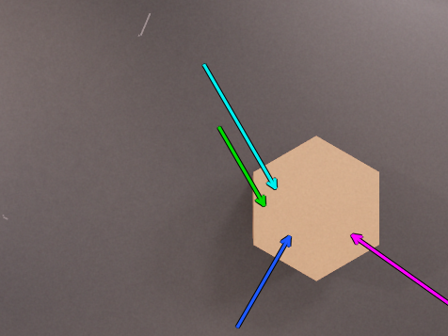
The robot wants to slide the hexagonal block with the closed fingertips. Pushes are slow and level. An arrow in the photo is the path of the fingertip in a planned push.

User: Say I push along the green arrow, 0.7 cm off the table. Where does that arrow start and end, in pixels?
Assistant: From (219, 127) to (263, 204)

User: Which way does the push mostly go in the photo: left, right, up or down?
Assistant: down

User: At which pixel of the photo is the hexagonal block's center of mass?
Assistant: (310, 207)

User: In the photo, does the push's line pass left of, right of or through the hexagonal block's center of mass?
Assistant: Left of it

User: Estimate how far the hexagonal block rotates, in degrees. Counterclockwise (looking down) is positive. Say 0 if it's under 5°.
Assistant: 36
